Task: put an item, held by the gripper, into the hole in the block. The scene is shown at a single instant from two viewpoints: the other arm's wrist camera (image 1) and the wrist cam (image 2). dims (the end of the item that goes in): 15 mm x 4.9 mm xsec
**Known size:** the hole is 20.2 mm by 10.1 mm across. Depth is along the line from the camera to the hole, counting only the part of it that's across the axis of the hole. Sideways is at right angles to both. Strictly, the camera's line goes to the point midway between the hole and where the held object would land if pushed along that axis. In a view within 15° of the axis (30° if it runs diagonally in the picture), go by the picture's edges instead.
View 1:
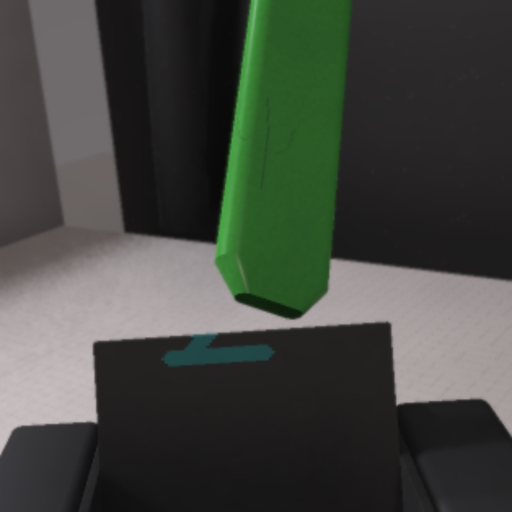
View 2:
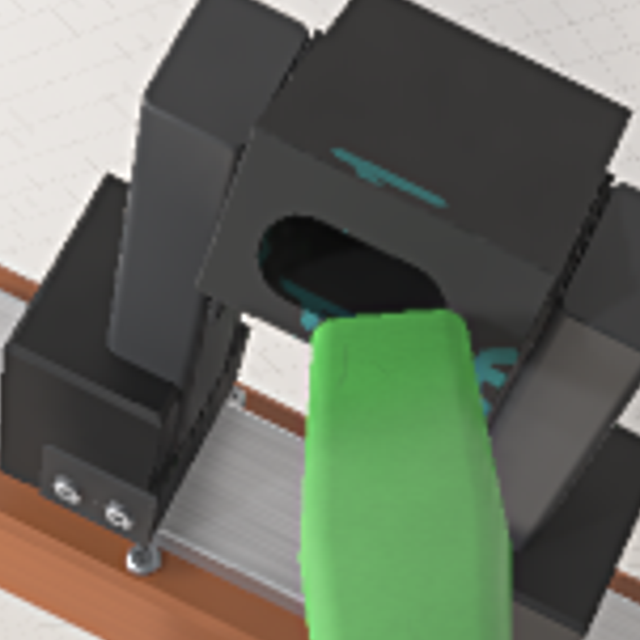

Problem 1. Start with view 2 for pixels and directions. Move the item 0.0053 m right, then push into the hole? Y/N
No. That move goes the wrong way. Tilt the item's back end 8° left and 21° away from the camera, pivoting on its leading end. Roll it 27° clockwise, as seen from its back end. Move the item 0.0053 m left. Then push it straight in.
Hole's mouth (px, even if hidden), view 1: (226, 339)
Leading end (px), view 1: (268, 306)
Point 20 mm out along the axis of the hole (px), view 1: (216, 174)
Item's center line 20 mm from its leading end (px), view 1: (284, 167)
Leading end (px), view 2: (388, 329)
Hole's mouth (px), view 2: (351, 285)
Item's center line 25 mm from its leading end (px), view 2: (393, 403)
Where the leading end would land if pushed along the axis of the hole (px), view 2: (398, 311)
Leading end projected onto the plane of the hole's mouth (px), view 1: (270, 335)
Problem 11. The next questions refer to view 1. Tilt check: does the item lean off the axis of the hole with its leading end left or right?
Left
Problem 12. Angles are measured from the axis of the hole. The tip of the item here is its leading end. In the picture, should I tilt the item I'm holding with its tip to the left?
No
